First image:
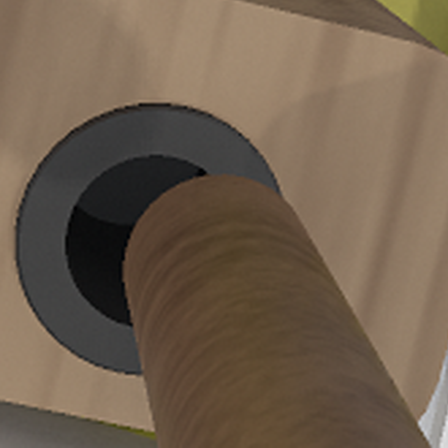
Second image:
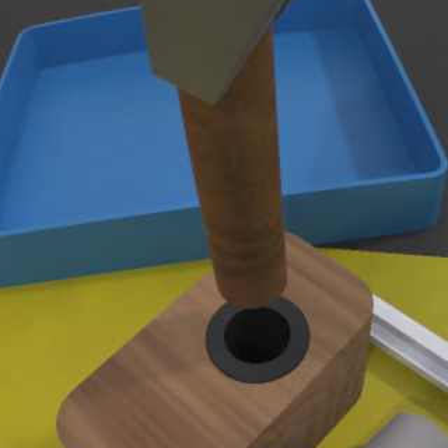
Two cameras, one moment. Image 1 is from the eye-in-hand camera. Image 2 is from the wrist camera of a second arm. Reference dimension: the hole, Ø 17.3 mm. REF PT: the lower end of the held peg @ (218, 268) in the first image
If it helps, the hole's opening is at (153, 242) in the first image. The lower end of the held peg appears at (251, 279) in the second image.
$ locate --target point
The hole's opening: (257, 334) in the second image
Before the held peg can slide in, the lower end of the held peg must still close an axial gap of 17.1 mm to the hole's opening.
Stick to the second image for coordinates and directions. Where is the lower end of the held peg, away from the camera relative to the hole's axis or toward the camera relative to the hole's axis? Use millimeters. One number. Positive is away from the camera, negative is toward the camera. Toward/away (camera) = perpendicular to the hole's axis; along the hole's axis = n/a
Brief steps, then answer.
The second image: tip at (251, 279), hole at (257, 334)
The first image: tip at (218, 268), hole at (153, 242)
Let g be the gap along the axis, d the offset away from the second image's camera, and s the offset to the right in the second image
s ≈ 0.9 mm
In the second image it looks 13.2 mm out along the axis: 0.52 g + 0.85 d = 13.2
In the first image it looks 5.0 mm across the axis (right is positive): 0.93 d + 0.36 s = 5.0
Solving: g = 17.2 mm, d = 5.0 mm
Final answer: +5.0

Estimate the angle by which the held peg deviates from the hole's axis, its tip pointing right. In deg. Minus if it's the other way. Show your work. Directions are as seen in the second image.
Tip at (251, 279)
50 mm back along its center line: (229, 111)
If it were straight, that would be at (229, 111)
The difference has a component of 0.0 px right
At about 5.61 px/mm, that's 0.0 / 5.61 = 0.0 mm
Its back end leans asin(0.0 / 50) = 0° that way
Final answer: 0

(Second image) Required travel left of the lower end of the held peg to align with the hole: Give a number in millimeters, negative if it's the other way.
+0.9

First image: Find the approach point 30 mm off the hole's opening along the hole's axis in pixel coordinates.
(181, 343)

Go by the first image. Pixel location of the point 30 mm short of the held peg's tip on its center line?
(263, 387)

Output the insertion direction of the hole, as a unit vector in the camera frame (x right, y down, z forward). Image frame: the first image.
[-0.13, -0.05, 0.99]

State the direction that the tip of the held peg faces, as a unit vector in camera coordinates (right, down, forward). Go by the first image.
[-0.13, -0.05, 0.99]

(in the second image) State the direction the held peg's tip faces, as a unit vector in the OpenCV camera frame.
[-0.02, 0.63, 0.78]

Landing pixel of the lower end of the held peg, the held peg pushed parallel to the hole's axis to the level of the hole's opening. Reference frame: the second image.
(257, 317)

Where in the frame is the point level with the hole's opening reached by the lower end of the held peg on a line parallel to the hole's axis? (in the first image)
(199, 217)
